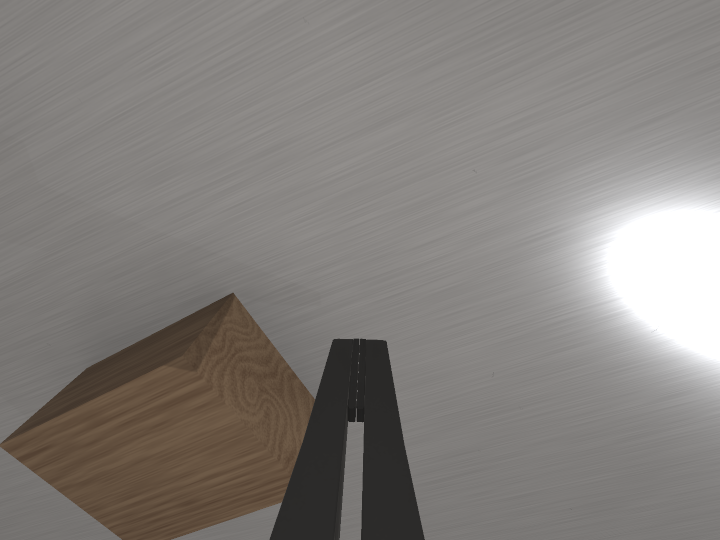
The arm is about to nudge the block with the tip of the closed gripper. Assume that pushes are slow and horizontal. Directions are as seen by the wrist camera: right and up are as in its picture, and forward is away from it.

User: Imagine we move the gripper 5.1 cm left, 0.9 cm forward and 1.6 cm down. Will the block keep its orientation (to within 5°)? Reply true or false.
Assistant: false

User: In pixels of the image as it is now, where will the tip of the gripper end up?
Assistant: (218, 383)

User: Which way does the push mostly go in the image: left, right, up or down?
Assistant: left

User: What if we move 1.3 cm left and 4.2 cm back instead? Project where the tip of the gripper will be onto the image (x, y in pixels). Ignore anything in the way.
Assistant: (299, 388)
